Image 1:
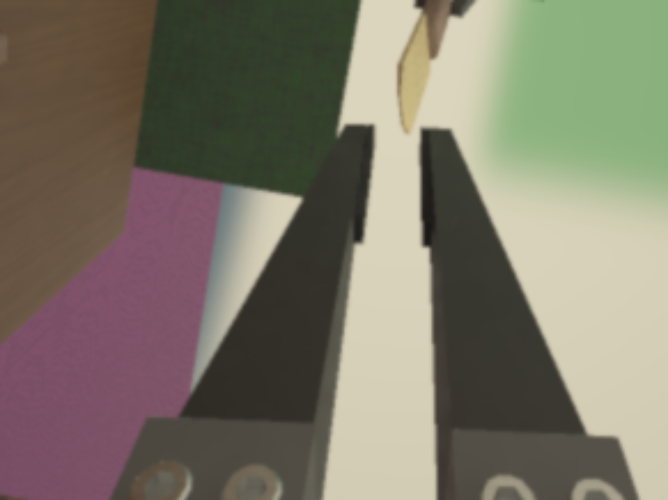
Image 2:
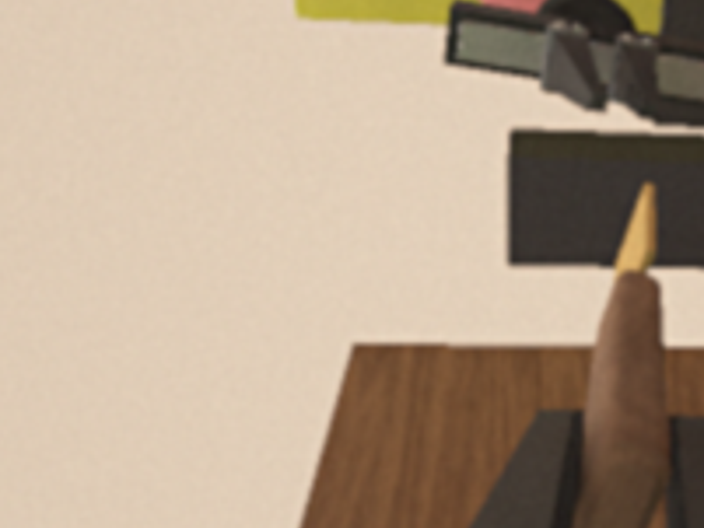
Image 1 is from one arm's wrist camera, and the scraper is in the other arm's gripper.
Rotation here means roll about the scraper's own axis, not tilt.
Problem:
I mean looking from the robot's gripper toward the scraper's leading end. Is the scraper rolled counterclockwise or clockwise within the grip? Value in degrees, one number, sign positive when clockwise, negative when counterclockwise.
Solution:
+16
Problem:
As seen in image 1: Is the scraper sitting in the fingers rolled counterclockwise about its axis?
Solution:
Yes
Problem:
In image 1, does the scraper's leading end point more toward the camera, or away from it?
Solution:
Toward
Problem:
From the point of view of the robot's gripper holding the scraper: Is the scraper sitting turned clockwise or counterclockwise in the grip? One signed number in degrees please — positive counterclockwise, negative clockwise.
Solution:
-16
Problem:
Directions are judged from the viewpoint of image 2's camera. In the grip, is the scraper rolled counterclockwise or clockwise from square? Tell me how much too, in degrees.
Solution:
Clockwise, 16 deg
